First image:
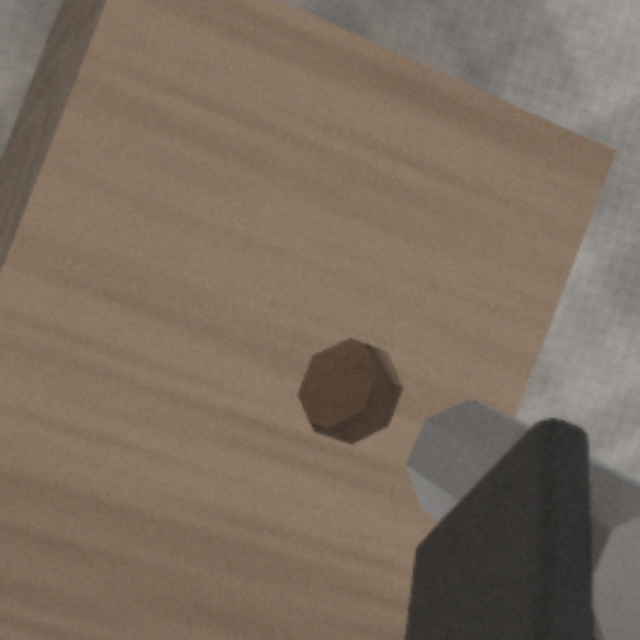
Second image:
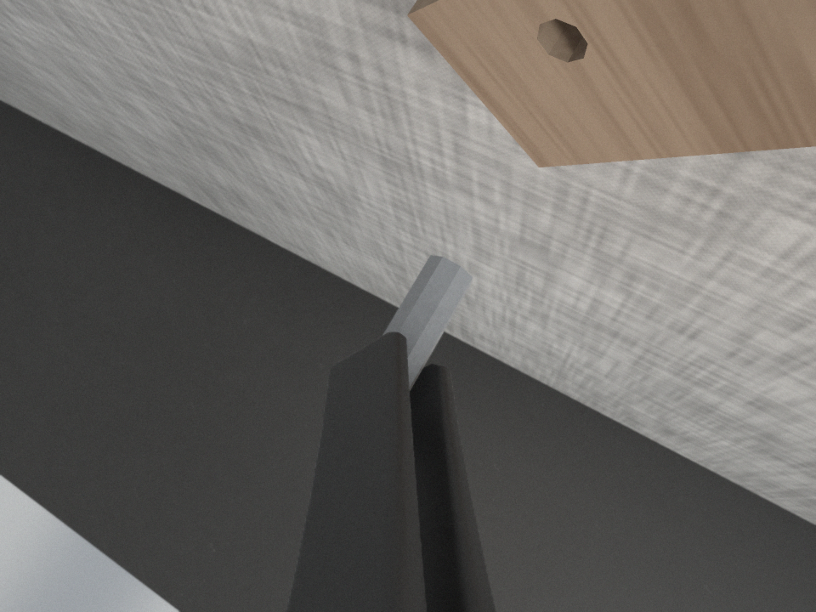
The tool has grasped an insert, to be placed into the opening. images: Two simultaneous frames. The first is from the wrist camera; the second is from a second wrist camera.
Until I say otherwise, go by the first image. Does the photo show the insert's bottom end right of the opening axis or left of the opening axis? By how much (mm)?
Left, 3.9 mm

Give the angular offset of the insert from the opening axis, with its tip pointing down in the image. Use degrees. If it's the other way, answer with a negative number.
0

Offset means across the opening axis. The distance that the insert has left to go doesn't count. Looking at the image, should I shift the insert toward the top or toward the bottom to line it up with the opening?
Shift it toward the bottom of the image.

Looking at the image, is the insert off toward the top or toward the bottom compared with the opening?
It's off toward the top of the image.

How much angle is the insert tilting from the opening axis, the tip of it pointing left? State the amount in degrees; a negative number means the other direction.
0

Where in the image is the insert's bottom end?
[467, 462]

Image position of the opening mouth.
[351, 391]

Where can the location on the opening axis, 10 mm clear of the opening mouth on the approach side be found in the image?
[383, 411]

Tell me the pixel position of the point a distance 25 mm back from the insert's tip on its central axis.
[628, 562]

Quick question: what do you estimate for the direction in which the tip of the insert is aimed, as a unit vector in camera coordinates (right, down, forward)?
[-0.41, -0.14, 0.90]

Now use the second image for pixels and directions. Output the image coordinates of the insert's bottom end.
[451, 269]

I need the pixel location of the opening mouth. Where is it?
[561, 41]

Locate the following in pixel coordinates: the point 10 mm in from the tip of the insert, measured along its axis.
[419, 322]

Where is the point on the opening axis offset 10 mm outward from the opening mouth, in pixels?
[534, 87]

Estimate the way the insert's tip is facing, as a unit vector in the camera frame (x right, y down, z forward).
[0.50, -0.84, 0.20]

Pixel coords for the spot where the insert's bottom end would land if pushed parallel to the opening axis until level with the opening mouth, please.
[571, 63]

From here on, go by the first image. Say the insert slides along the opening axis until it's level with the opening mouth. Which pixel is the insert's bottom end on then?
[305, 362]

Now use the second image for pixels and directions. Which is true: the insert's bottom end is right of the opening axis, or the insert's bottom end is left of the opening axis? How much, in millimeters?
Right, 3.3 mm
